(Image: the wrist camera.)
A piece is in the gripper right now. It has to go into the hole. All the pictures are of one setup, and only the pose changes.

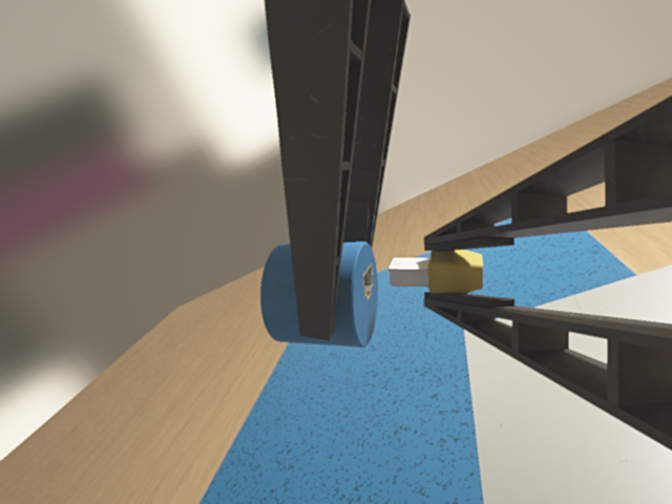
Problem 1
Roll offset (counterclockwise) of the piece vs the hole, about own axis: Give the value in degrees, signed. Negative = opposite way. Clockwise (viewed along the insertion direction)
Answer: 3
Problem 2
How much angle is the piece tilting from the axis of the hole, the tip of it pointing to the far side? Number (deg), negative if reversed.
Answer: 0
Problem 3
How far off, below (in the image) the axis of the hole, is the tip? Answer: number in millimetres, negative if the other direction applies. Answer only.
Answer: -3.5

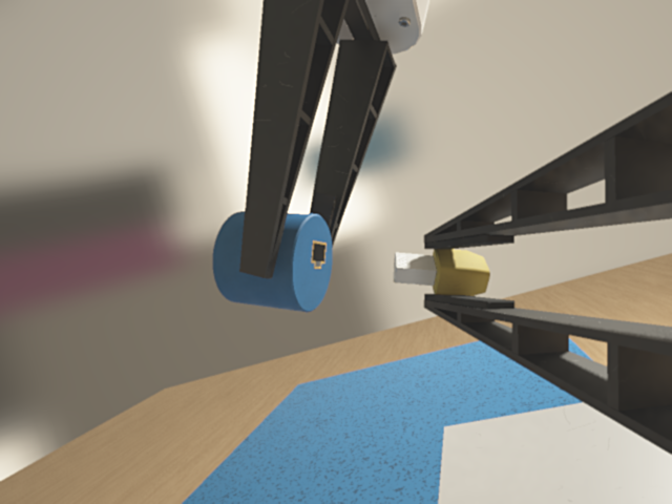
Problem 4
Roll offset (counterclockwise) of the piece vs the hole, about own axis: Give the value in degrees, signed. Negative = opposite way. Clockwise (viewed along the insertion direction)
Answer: 30
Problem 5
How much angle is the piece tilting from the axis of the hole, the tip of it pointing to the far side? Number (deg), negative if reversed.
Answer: -17
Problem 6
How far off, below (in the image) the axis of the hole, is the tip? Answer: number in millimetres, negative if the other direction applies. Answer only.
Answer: 3.3

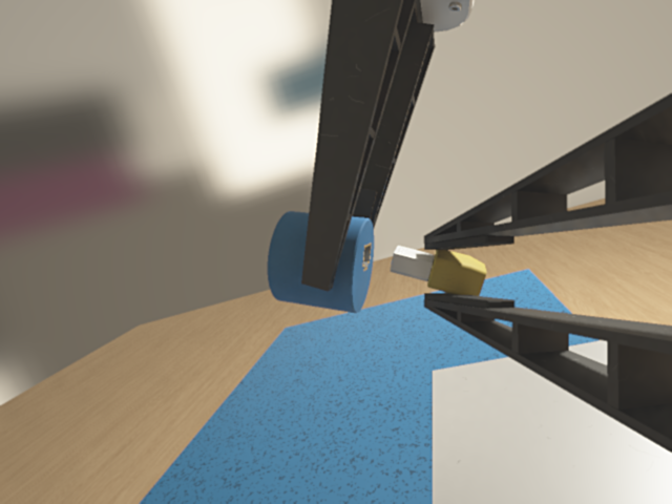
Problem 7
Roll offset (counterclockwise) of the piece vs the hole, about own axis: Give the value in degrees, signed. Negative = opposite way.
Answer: 8
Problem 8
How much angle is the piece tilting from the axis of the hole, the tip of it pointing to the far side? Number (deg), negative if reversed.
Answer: -3
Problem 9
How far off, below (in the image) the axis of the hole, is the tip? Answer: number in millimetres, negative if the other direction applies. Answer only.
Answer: -0.3

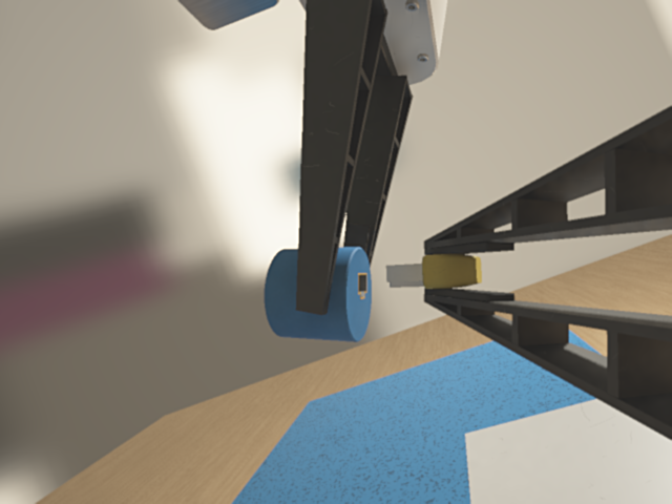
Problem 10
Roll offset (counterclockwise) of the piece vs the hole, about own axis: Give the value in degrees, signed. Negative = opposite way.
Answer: -1
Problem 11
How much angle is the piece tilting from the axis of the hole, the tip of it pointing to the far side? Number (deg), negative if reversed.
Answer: 8
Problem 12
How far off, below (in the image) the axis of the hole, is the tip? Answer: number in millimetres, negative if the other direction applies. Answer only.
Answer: -3.9

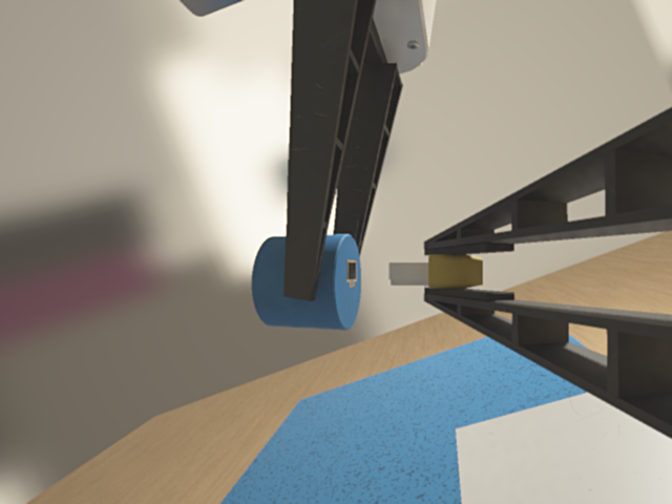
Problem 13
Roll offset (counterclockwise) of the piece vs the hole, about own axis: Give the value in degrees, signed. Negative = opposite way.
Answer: 0
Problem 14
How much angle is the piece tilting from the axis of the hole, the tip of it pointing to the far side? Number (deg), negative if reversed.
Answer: 0
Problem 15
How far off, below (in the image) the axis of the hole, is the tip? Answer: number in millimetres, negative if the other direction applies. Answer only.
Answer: 0.0

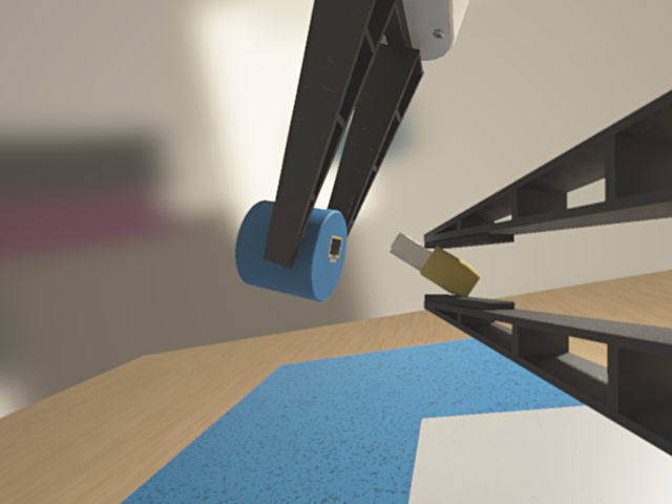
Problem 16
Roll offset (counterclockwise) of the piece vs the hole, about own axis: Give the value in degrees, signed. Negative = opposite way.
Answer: 0
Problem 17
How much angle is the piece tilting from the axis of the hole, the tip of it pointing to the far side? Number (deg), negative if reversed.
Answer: 2
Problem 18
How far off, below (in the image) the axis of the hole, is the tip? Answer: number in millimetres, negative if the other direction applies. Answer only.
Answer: -7.0

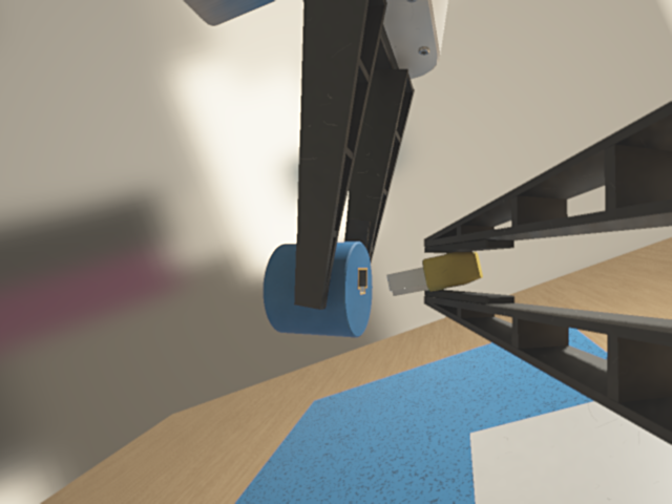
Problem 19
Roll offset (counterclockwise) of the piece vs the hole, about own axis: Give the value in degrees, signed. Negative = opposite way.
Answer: 0
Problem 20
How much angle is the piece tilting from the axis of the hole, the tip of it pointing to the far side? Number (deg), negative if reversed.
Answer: 4
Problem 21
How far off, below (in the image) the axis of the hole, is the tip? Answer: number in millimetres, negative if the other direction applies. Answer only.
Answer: 1.6
